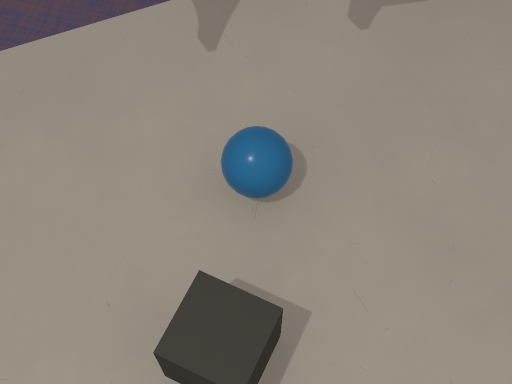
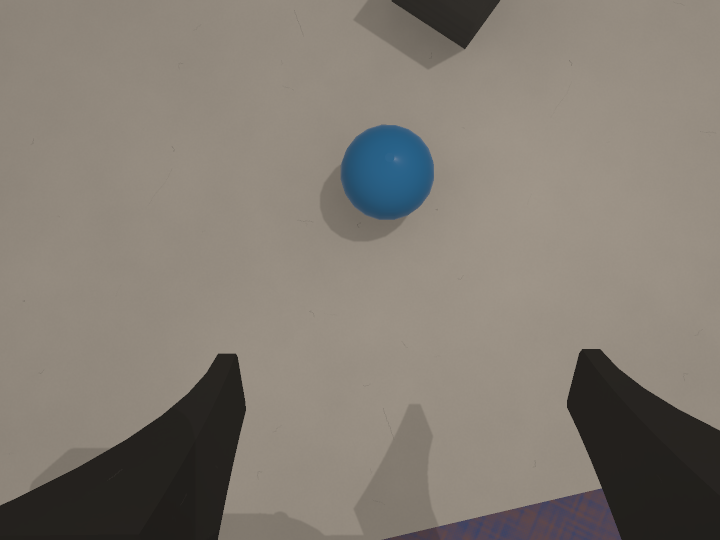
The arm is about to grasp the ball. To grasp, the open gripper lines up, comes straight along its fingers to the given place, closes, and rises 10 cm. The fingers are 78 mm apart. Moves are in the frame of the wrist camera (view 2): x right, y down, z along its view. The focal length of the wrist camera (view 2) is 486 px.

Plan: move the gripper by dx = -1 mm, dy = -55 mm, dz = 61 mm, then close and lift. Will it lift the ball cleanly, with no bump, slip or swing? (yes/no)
yes
